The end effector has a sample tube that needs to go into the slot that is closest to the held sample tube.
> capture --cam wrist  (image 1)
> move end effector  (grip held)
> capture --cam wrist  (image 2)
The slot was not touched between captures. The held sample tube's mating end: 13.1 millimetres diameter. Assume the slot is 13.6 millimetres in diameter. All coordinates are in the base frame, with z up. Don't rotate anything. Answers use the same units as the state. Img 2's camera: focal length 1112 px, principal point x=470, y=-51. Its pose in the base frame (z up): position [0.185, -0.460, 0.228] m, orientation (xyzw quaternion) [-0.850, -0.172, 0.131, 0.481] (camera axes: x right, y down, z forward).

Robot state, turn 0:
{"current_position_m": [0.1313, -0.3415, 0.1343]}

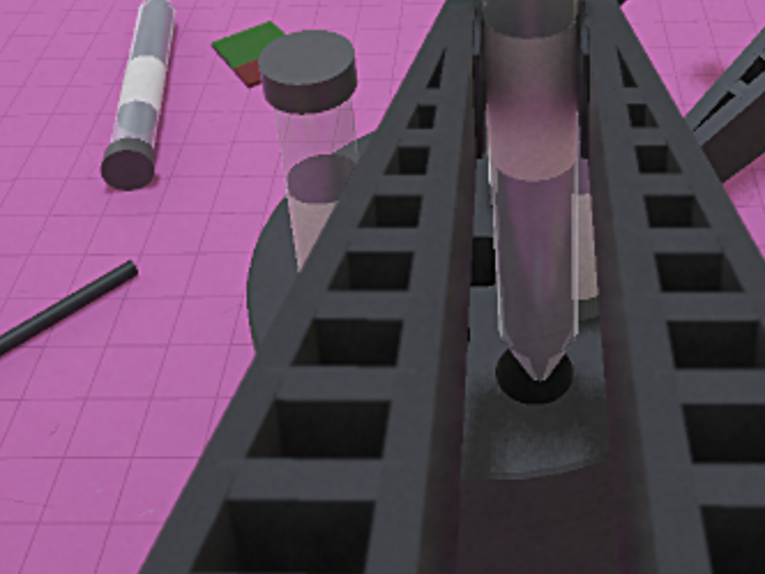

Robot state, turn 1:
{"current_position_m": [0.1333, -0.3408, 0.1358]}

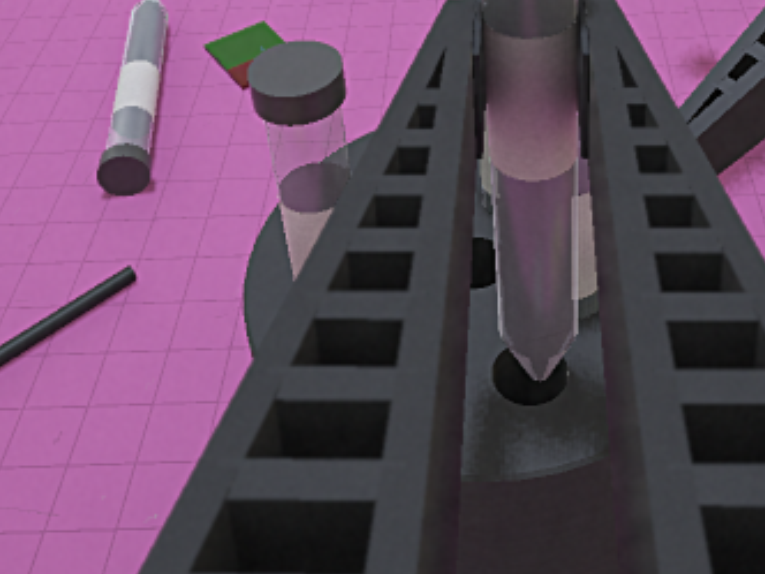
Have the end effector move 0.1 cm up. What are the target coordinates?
[0.1333, -0.3408, 0.1368]
